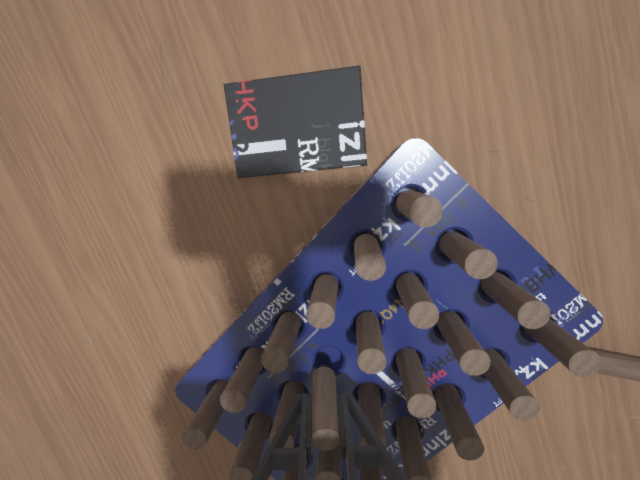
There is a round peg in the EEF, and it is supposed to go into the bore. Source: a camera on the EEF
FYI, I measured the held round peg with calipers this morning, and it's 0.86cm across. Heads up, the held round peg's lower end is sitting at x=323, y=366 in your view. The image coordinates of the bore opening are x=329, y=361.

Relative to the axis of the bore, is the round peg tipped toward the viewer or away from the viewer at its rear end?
Away
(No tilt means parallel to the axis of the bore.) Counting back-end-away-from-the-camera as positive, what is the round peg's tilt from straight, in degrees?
6.0 degrees
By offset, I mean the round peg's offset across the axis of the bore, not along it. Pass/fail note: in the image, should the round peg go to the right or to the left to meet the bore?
To the right
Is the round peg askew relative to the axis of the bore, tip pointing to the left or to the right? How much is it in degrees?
Left, 6.3 deg
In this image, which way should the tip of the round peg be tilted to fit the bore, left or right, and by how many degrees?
Right, 6.3 degrees
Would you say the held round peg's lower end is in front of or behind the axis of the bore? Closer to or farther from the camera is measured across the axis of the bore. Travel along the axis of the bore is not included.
Behind
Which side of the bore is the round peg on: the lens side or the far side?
the far side
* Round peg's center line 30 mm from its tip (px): x=325, y=435
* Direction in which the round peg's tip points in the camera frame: [-0.01, -0.32, 0.95]
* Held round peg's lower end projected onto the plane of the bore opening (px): x=323, y=366
